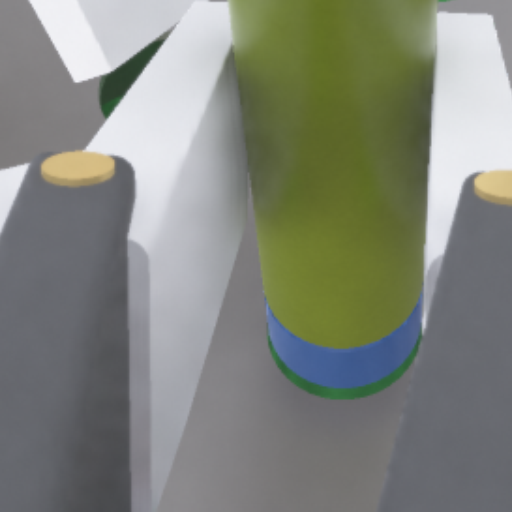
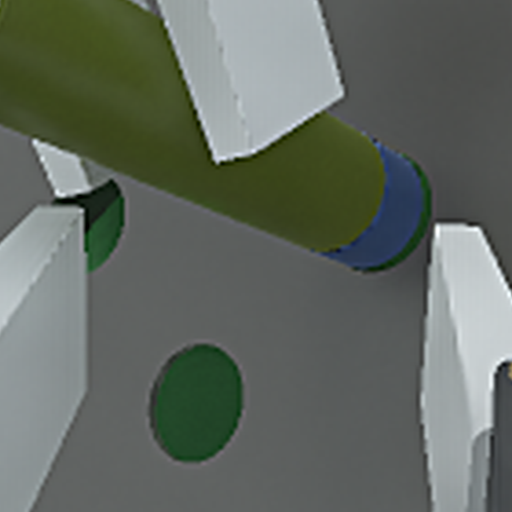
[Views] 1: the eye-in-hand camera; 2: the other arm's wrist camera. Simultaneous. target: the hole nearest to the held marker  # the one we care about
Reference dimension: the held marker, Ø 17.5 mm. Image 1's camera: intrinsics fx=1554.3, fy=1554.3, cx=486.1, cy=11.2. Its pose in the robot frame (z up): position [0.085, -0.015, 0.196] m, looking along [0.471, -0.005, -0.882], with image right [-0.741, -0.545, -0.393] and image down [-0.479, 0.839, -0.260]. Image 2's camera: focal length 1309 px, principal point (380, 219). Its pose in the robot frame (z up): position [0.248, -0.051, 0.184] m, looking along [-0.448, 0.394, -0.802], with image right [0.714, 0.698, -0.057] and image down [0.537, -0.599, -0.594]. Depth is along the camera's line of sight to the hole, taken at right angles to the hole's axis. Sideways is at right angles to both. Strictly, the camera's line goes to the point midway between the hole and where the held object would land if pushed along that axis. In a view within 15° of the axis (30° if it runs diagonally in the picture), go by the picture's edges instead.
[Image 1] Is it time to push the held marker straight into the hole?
Yes. It's lined up and straight, so guide it straight in.
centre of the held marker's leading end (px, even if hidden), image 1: (345, 320)
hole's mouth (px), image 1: (345, 326)
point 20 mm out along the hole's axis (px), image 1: (342, 242)
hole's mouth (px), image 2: (377, 211)
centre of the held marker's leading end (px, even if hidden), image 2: (372, 209)
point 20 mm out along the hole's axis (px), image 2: (298, 172)
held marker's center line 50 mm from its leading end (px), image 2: (138, 96)
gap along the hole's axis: 1.4 mm
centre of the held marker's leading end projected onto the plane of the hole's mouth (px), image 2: (377, 212)
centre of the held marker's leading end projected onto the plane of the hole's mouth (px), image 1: (345, 325)
